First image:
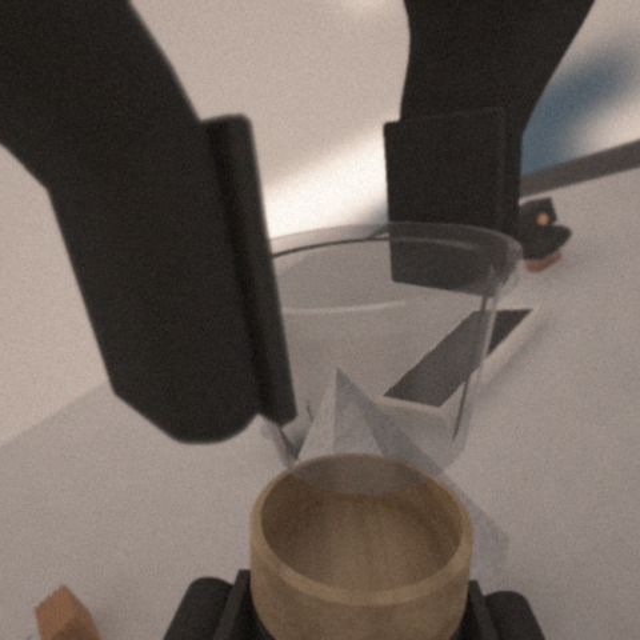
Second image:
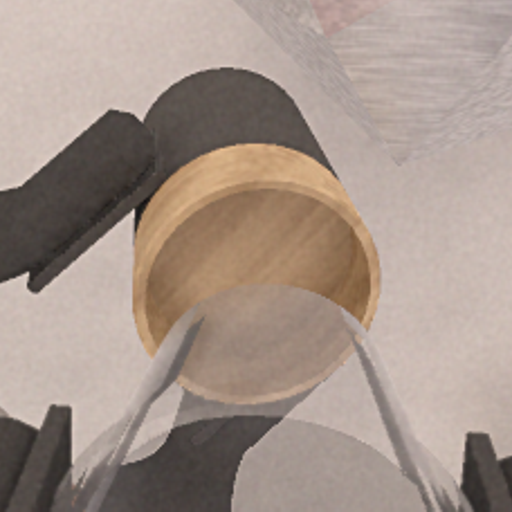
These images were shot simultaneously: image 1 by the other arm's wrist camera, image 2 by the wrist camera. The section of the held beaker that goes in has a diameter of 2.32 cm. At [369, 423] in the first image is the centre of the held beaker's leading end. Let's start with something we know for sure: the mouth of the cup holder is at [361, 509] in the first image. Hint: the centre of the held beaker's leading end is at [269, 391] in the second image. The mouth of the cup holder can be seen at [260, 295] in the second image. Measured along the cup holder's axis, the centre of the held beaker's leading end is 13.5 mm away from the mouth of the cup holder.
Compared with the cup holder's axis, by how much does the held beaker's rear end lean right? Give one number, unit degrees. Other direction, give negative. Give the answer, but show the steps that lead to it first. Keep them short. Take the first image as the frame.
Leading end at [369, 423]
20 mm back along its center line: [354, 264]
If it were straight, that would be at [378, 258]
The difference has a component of 22.4 px left
At about 9.34 px/mm, that's 22.4 / 9.34 = 2.4 mm
Its rear end leans asin(2.4 / 20) = 7° that way, so its leading end points right
=> -7
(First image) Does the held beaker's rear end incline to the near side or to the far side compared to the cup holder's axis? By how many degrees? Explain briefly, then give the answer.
If it were straight, the held beaker would be seen about 63° from end-on
It's seen about 54° from end-on
Its rear end leans 63 - 54 = 9° to the near side, so its leading end points to the far side
=> near side, 9°
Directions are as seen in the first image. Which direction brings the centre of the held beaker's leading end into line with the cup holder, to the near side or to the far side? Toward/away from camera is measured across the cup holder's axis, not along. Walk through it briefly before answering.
The first image: leading end at [369, 423], cup holder at [361, 509]
The second image: leading end at [269, 391], cup holder at [260, 295]
Let g be the gap along the axis, d the offset away from the first image's camera, and s the offset to the right in the first image
s ≈ 0.6 mm
In the first image it looks 9.7 mm out along the axis: 0.8 g + 0.6 d = 9.7
In the second image it looks -1.4 mm across the axis (right is positive): 0.91 d + 0.41 s = -1.4
Solving: g = 13.5 mm, d = -1.8 mm
=> far side
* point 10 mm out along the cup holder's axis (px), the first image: [364, 441]
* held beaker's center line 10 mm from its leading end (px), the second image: [265, 475]
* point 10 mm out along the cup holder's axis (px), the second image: [274, 352]
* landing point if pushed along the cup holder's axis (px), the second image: [250, 307]
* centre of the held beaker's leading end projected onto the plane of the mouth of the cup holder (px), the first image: [364, 518]
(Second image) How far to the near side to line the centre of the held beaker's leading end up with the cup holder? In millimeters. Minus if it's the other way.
1.3
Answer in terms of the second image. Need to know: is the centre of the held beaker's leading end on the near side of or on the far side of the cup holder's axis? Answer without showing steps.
far side
